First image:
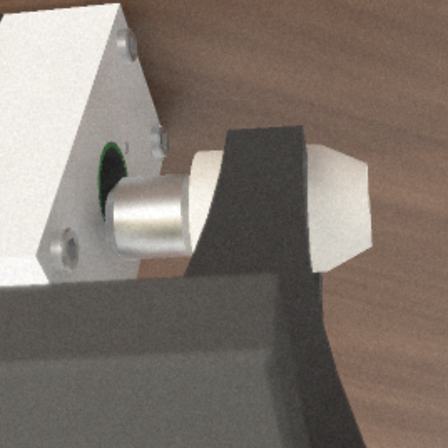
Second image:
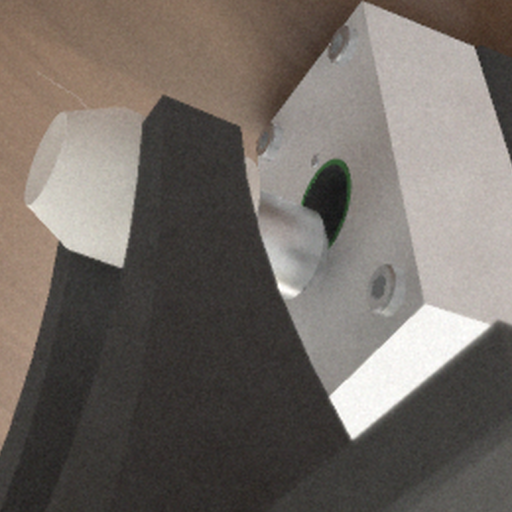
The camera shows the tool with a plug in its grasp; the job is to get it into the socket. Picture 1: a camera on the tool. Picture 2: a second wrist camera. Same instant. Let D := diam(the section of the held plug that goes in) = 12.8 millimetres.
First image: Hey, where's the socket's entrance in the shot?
[114, 187]
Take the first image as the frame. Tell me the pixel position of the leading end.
[113, 219]
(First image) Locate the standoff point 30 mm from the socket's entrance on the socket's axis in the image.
[294, 173]
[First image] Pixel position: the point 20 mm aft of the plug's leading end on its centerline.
[240, 211]
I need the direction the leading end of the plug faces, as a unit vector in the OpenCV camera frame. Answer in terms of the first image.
[-1.00, 0.06, 0.06]
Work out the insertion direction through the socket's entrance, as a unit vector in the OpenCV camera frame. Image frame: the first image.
[-0.99, 0.09, 0.10]
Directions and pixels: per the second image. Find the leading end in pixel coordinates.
[309, 258]
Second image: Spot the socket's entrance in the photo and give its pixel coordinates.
[322, 208]
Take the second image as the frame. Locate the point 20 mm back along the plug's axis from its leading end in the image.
[183, 210]
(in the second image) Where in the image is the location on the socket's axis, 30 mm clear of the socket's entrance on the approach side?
[133, 144]
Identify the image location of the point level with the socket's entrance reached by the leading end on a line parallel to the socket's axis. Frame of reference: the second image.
[322, 262]
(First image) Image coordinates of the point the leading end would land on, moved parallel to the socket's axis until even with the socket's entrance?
[100, 220]
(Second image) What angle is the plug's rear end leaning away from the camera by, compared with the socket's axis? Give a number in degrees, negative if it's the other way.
-1.1
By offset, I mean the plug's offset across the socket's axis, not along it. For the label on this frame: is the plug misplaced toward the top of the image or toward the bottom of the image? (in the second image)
Bottom
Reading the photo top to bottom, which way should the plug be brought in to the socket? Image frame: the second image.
Toward the top
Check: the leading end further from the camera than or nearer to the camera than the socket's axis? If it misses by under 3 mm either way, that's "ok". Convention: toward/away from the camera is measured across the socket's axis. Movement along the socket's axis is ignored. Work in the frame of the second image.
nearer
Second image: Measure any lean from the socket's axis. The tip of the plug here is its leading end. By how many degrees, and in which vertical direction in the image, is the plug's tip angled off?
2.6° down
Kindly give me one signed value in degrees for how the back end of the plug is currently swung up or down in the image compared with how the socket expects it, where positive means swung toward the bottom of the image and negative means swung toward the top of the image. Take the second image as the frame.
-2.6°
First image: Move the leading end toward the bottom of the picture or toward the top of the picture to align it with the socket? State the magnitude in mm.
5.0 mm up
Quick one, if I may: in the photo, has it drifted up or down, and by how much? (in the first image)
Down, 5.0 mm
